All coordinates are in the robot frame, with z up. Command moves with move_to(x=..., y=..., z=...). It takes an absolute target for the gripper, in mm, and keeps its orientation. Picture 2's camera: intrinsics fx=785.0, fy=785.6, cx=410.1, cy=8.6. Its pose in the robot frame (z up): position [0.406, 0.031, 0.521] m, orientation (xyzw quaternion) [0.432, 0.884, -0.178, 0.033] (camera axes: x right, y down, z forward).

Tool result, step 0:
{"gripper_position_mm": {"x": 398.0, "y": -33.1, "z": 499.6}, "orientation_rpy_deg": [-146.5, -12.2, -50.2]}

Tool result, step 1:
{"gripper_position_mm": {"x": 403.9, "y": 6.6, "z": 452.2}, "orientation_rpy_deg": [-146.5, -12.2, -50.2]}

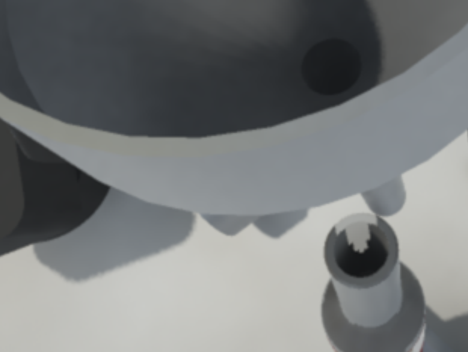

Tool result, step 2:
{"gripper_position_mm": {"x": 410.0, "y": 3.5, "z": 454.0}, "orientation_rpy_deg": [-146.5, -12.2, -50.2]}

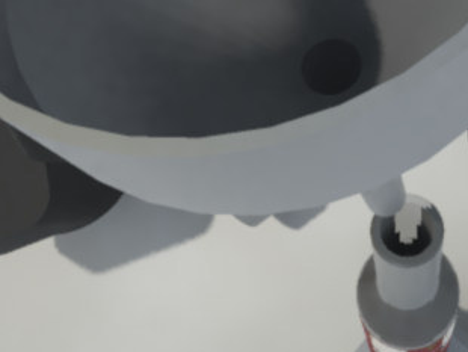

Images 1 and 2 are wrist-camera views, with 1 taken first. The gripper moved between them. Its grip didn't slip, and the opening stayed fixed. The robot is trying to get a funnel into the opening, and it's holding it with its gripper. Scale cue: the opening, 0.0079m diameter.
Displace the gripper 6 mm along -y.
move_to(x=410.0, y=-2.5, z=454.0)

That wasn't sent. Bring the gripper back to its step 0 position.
move_to(x=398.0, y=-33.1, z=499.6)

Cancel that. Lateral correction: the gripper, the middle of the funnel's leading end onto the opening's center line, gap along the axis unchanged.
move_to(x=409.4, y=6.7, z=453.8)
